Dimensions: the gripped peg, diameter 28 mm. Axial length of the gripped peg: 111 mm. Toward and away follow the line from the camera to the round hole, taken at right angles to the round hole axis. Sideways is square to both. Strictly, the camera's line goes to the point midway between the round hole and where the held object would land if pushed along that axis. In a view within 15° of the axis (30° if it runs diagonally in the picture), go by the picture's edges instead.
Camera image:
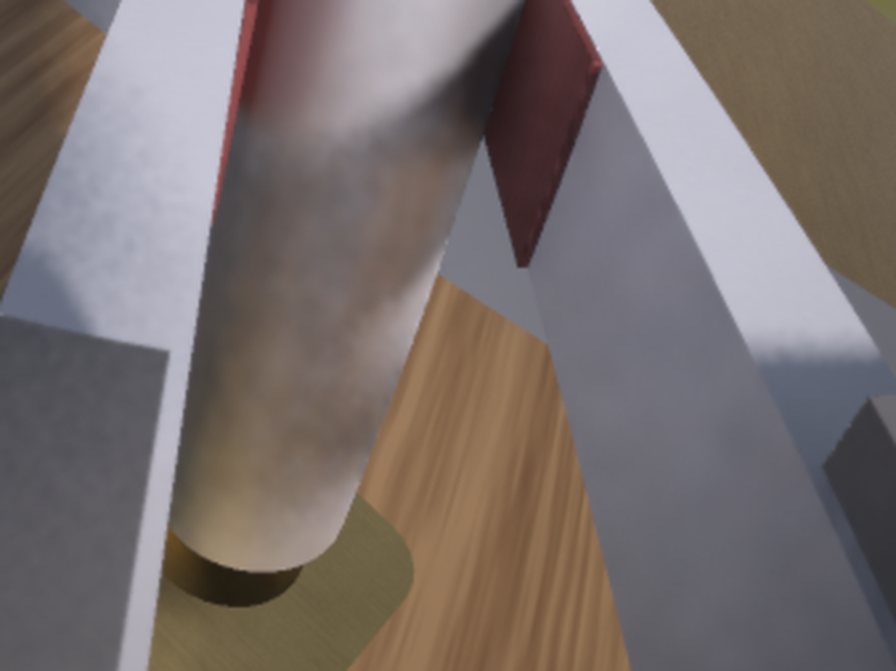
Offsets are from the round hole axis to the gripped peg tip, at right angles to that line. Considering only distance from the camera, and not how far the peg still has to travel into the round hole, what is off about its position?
It is too close to the camera

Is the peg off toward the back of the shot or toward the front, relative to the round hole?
Toward the front
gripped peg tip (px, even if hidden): [250, 503]
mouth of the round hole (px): [221, 519]
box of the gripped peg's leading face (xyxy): [167, 442, 331, 568]
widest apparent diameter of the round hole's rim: 193 px
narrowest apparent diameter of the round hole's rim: 152 px
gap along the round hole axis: 9.7 mm
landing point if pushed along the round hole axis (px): [220, 525]
